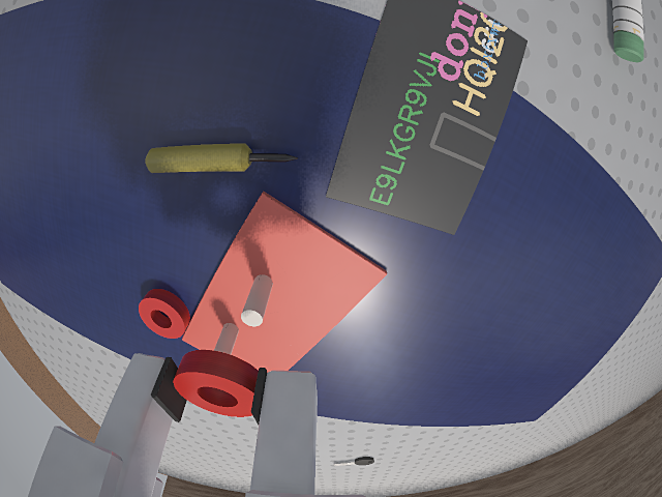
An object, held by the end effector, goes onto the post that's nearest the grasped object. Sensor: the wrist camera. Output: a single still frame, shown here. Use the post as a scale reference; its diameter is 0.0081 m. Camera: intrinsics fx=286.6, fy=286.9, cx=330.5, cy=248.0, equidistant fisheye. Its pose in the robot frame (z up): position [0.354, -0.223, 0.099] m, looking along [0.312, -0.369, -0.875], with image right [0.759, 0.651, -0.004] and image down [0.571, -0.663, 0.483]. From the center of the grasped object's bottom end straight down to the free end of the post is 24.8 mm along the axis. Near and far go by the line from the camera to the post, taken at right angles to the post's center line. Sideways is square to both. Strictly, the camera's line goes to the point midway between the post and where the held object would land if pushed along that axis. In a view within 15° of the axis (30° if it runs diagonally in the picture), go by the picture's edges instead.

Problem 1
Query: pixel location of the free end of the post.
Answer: [251, 318]

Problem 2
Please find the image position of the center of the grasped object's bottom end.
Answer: [223, 375]

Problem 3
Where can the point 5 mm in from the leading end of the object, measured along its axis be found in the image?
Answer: [219, 389]

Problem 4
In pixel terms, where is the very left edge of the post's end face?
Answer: [241, 314]

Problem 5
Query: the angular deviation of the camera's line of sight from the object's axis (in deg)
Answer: 62°

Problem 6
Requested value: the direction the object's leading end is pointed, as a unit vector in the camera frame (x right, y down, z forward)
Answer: [0.00, -0.55, 0.84]

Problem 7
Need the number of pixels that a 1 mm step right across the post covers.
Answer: 2.8

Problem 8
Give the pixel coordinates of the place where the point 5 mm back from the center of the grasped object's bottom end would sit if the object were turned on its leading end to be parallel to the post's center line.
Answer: [218, 388]

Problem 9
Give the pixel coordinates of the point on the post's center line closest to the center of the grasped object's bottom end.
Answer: [235, 373]

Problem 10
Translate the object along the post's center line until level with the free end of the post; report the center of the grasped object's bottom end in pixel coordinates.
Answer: [241, 322]

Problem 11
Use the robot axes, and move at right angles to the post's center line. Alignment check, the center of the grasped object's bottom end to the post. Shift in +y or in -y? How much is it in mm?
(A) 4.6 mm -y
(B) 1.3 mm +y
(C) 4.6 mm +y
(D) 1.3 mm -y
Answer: C

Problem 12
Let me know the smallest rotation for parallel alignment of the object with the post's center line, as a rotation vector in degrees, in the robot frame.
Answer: [-3, -3, 0]

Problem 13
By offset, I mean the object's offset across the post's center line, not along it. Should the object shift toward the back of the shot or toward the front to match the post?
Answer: Toward the front

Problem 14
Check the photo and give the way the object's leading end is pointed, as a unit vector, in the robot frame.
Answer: [-0.05, 0.05, -1.00]

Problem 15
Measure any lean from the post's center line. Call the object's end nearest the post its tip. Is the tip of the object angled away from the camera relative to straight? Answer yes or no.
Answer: no

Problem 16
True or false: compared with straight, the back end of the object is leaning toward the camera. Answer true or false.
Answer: false

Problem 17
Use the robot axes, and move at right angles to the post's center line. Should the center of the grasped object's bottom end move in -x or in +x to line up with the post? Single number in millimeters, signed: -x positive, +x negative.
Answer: -2.0

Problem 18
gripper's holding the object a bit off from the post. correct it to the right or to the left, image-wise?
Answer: to the right

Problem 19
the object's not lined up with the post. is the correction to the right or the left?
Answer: to the right
